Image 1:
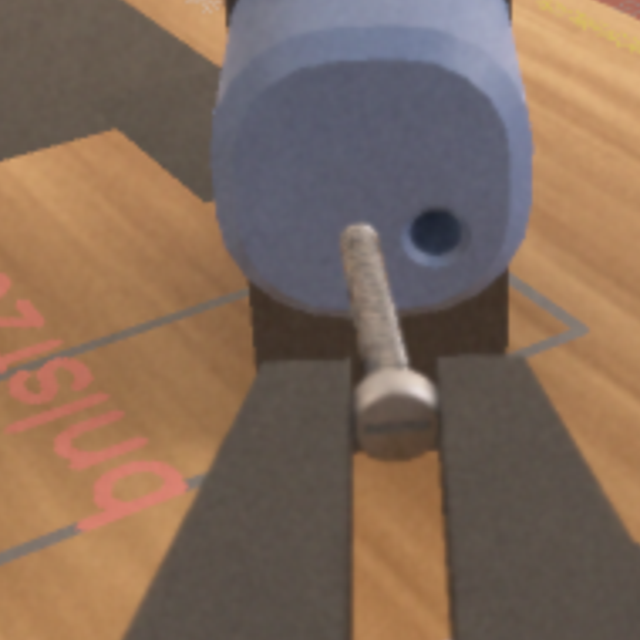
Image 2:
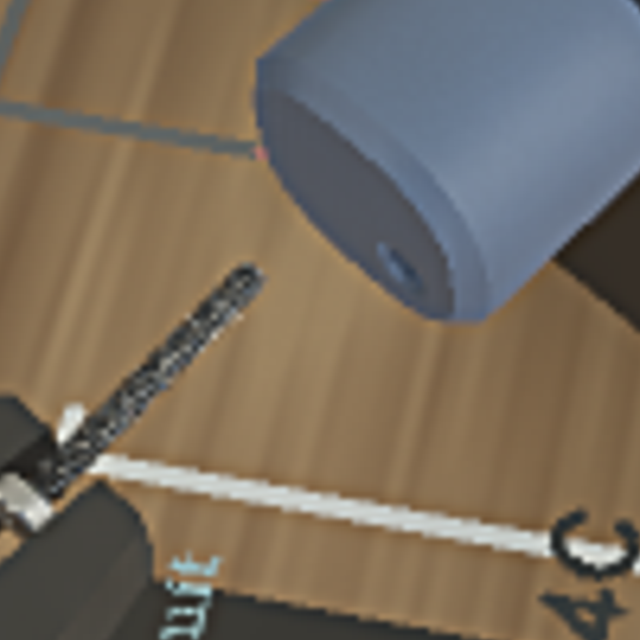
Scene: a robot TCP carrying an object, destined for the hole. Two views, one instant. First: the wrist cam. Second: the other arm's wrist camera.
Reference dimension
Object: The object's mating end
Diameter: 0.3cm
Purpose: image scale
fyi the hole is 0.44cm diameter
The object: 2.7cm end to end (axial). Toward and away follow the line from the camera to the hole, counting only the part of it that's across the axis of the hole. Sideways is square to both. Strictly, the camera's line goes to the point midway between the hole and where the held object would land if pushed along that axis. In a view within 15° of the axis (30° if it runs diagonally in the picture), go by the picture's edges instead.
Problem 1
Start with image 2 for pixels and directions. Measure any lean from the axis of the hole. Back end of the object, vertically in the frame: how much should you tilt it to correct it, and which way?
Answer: 3°, up

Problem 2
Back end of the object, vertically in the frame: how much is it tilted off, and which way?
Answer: 3°, down

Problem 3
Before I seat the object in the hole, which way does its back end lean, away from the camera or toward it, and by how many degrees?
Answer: Toward the camera, by 6 degrees.

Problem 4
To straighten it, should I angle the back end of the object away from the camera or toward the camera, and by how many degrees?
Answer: Away from the camera, 6 degrees
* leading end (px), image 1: (358, 240)
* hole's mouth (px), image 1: (436, 237)
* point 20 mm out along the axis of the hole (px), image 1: (447, 372)
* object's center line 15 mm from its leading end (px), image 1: (378, 335)
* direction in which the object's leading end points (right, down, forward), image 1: [-0.08, -0.46, 0.88]
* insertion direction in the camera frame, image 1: [0.01, -0.53, 0.85]
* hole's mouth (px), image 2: (401, 271)
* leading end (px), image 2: (254, 273)
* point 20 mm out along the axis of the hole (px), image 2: (221, 440)
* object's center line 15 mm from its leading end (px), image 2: (122, 408)
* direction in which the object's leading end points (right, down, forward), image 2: [0.60, -0.63, 0.49]
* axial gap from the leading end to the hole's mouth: 9.8 mm
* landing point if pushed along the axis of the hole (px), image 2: (343, 193)
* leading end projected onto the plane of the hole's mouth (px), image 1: (358, 181)

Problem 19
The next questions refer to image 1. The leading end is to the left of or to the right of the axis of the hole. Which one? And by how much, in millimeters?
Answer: 6.2 mm left

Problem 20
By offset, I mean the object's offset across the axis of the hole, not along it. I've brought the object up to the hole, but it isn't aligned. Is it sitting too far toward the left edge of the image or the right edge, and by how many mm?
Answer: The left edge, 6.2 mm
